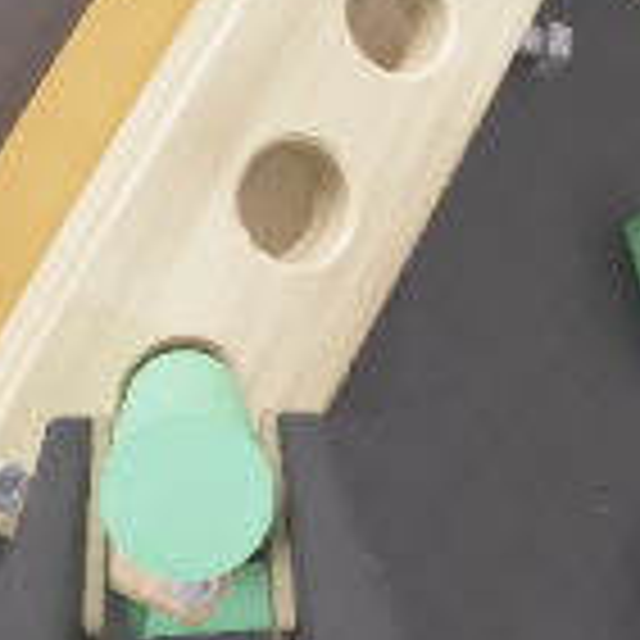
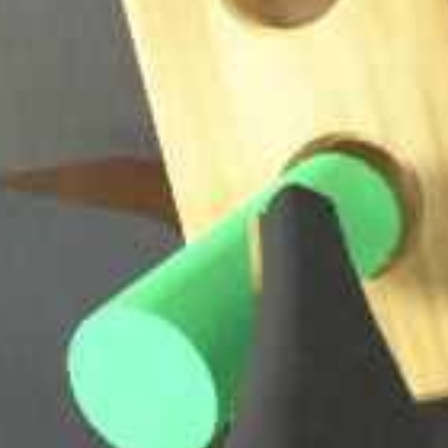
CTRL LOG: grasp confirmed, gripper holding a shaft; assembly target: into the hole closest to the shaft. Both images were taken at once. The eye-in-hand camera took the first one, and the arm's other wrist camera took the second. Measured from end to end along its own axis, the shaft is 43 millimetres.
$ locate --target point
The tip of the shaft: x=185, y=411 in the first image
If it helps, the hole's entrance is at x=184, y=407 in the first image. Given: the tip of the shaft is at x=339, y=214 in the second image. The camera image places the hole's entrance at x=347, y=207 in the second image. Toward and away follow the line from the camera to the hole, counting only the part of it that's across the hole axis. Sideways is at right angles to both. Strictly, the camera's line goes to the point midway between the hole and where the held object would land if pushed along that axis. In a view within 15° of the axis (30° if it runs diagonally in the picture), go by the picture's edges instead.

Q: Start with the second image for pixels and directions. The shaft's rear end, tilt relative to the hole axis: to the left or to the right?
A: left

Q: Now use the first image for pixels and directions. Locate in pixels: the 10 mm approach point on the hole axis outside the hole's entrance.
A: x=213, y=420

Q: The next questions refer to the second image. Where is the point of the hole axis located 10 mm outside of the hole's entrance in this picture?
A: x=332, y=216

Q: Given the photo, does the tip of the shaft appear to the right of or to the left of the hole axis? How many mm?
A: left, 0.5 mm

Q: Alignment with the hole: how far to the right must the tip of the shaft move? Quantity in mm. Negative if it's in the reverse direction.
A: +0.5

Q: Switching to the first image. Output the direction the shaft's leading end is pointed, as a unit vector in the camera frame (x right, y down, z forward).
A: [-0.01, -0.12, 0.99]

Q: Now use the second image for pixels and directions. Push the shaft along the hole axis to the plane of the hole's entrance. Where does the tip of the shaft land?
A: x=342, y=212

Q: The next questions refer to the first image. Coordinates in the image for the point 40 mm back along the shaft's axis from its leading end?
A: x=186, y=490

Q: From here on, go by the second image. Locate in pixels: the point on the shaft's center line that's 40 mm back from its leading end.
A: x=159, y=370

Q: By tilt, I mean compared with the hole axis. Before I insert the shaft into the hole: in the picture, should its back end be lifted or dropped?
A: Lifted

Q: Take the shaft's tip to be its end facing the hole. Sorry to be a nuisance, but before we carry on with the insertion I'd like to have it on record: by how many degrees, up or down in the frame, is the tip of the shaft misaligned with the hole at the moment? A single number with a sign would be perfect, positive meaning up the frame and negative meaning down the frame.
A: +15°

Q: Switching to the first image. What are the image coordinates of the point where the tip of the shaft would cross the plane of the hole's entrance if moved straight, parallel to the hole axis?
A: x=177, y=407

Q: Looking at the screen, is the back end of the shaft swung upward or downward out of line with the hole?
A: downward
